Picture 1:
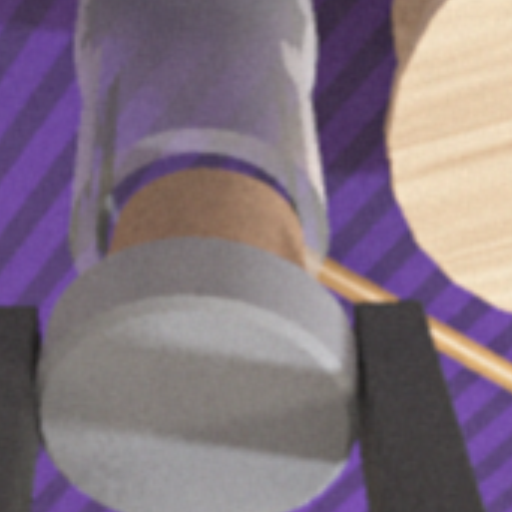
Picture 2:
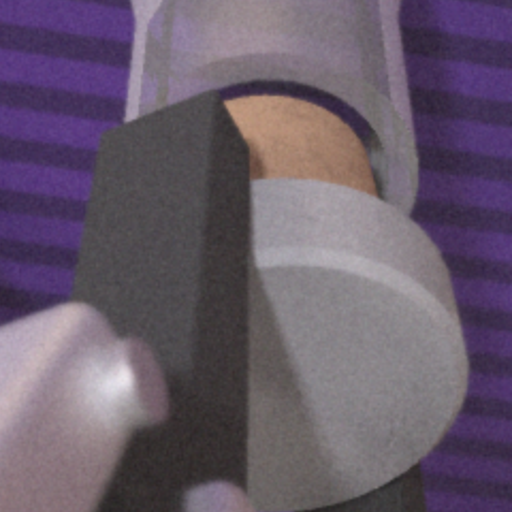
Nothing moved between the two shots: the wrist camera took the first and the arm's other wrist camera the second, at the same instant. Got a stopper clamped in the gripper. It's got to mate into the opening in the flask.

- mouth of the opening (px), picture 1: (198, 239)
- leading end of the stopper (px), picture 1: (208, 246)
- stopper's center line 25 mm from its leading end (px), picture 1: (195, 406)
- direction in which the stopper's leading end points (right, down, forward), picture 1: [0.07, -0.64, 0.77]
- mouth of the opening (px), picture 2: (268, 180)
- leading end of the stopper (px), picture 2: (261, 185)
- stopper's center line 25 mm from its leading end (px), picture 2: (278, 372)
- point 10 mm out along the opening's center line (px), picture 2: (269, 244)
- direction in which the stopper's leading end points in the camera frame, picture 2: [-0.05, -0.65, 0.76]
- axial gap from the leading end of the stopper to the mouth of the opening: 1.9 mm
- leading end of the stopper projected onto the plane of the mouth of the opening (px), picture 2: (261, 174)
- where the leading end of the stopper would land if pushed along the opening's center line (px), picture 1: (208, 237)
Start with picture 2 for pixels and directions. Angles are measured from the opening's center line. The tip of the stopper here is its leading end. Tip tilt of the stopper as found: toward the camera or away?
As found, the tip is tilted 3° toward the camera.
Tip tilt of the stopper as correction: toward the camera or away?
As correction, the tip should be tilted 3° away from the camera.
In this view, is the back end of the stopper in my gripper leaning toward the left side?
No
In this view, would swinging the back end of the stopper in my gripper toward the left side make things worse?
No
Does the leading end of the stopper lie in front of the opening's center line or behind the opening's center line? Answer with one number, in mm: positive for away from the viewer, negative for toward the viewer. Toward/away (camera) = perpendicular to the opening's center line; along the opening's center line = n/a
-0.8
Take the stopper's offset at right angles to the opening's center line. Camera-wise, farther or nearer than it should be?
Nearer
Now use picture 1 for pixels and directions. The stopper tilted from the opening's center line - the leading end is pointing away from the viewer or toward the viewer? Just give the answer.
toward
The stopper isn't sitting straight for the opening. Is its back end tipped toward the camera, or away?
Away
